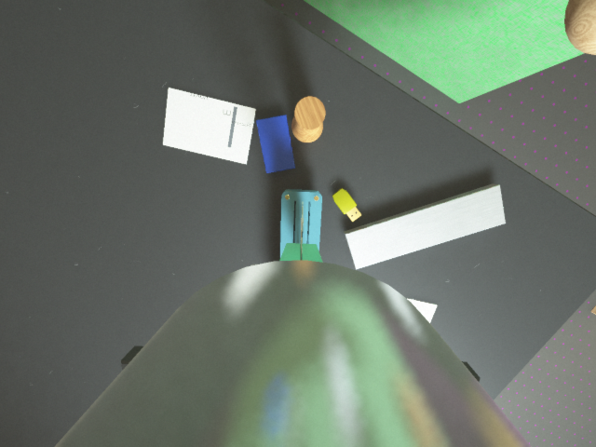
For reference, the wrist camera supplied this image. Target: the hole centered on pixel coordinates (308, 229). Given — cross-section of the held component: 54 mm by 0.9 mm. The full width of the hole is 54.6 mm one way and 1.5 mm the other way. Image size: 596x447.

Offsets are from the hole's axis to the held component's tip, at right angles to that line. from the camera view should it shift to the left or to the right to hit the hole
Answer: to the right
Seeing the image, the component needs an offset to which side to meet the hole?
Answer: The right
